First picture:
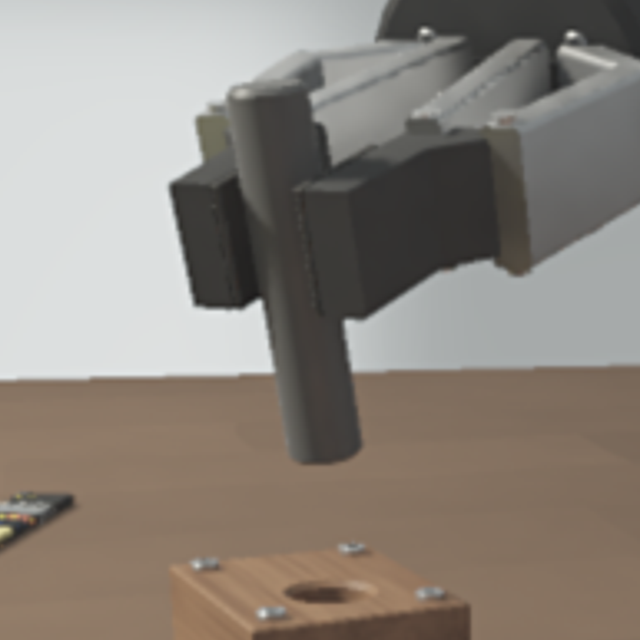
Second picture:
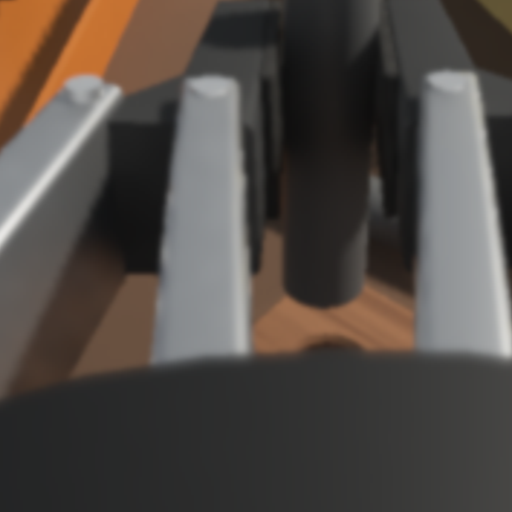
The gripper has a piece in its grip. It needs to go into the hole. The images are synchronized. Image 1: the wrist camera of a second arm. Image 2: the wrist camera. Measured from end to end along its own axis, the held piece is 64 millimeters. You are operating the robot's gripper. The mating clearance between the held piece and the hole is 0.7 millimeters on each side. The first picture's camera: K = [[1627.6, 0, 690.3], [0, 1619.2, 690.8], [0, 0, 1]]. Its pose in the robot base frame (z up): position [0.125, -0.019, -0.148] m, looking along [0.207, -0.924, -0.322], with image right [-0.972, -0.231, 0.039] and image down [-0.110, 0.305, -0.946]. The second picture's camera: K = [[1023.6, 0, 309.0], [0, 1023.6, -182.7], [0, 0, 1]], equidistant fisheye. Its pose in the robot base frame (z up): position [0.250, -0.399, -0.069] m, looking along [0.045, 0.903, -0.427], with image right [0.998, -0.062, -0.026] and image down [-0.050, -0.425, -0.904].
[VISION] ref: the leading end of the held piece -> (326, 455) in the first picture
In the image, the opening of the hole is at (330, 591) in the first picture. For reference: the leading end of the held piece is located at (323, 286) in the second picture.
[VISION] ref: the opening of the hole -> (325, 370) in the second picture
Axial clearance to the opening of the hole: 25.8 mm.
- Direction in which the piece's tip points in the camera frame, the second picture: [-0.02, 0.96, 0.27]

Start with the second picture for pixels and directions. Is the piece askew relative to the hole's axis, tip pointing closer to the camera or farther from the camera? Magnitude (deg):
Closer, 9.8°
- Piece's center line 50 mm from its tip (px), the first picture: (280, 172)
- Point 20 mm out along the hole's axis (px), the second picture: (324, 306)

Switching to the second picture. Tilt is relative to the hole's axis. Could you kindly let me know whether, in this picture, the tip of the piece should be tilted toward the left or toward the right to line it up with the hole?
The tip should be tilted toward the right.
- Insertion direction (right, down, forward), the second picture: [0.03, 0.90, 0.43]
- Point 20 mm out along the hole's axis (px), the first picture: (327, 486)
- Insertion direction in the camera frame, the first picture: [-0.04, 0.95, 0.32]

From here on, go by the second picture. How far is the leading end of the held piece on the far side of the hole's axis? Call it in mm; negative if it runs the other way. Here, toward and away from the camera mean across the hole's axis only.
-0.1

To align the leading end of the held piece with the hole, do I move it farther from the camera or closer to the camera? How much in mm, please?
Farther, 0.1 mm
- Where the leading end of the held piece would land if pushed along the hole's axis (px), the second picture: (325, 370)
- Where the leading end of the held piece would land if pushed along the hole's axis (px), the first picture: (331, 591)
